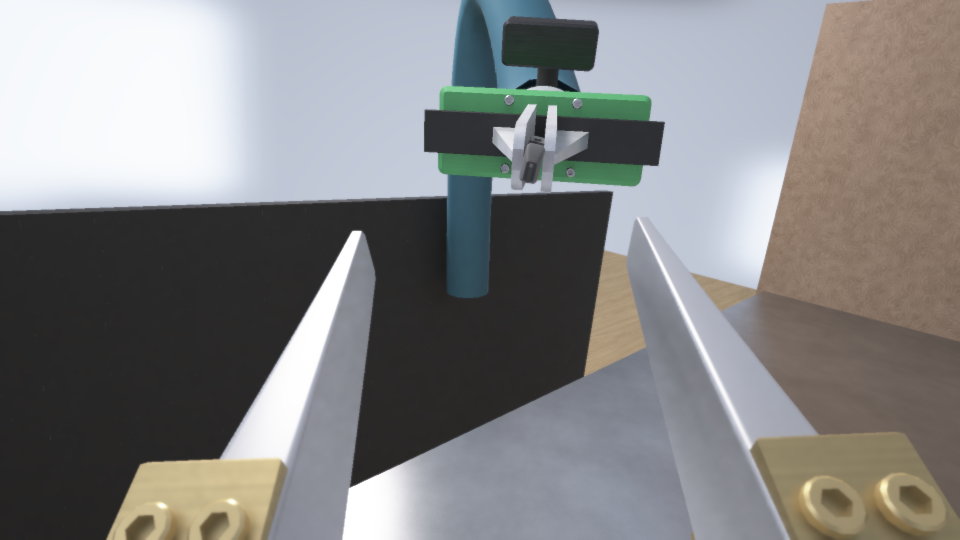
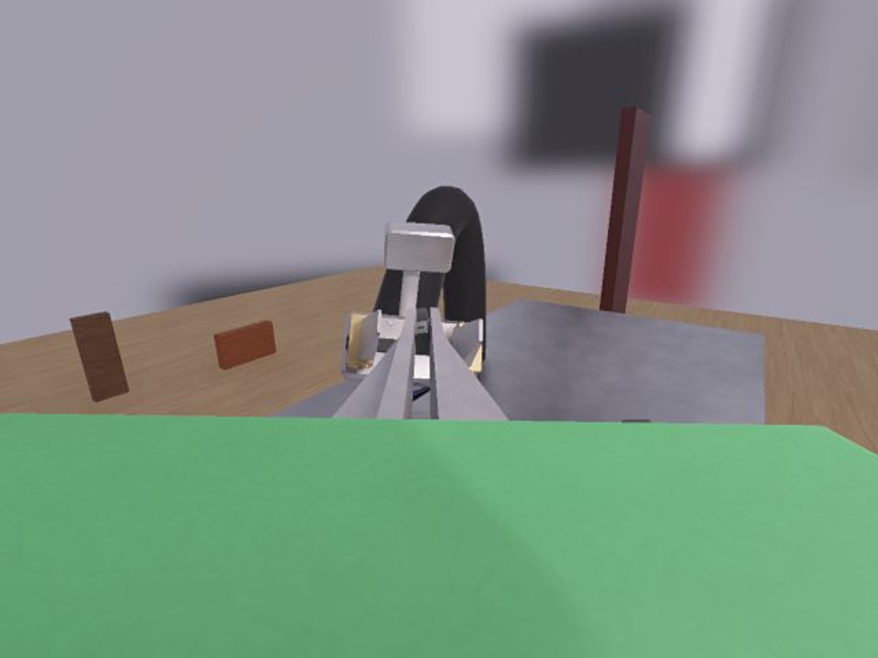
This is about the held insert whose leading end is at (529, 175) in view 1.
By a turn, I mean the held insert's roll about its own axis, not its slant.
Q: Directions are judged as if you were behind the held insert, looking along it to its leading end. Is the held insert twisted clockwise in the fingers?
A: no
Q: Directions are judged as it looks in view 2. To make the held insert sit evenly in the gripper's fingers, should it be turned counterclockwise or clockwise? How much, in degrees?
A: clockwise, 10°
